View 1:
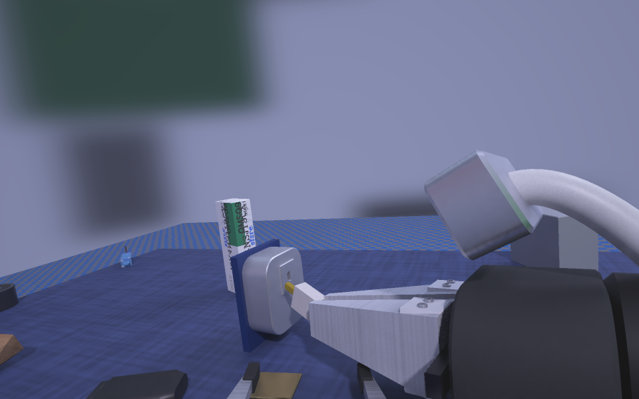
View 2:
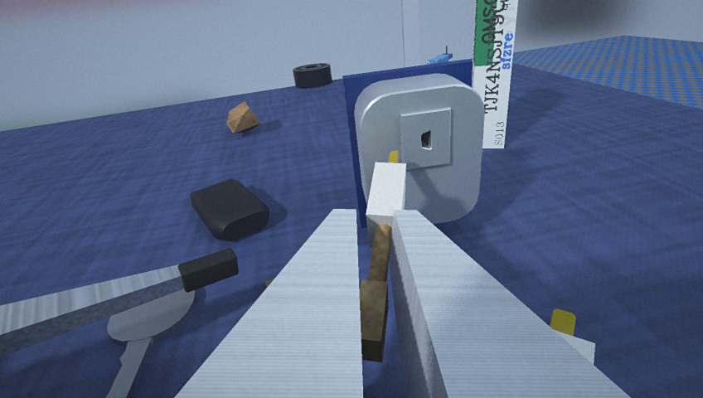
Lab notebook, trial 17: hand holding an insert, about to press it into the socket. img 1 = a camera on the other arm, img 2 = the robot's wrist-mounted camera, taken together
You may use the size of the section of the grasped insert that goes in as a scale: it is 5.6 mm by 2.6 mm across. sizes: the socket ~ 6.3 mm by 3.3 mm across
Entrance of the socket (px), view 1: (288, 276)
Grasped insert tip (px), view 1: (286, 285)
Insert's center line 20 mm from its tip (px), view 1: (307, 301)
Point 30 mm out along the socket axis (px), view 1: (329, 279)
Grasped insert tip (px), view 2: (394, 155)
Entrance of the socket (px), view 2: (426, 140)
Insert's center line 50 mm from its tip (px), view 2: (374, 302)
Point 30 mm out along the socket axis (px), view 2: (457, 180)
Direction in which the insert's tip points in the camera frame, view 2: [0.17, -0.74, 0.65]
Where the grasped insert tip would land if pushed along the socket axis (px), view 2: (391, 149)
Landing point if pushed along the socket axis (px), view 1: (278, 284)
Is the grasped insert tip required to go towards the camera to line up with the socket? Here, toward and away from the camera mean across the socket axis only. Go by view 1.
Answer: No
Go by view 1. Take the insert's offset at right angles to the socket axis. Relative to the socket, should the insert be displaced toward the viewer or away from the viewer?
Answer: Away from the viewer
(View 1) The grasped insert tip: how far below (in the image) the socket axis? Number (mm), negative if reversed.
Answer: 5.7
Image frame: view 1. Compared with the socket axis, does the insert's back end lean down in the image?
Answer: Yes
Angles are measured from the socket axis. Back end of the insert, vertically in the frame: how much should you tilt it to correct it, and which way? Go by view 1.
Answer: 23°, up
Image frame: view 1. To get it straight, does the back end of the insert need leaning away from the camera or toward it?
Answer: Away from the camera
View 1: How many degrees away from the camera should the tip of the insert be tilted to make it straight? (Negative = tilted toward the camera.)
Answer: -9°
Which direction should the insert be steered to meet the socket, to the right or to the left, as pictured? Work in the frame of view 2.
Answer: It should be steered to the right.
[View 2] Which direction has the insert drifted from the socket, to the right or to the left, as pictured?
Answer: It has drifted to the left.
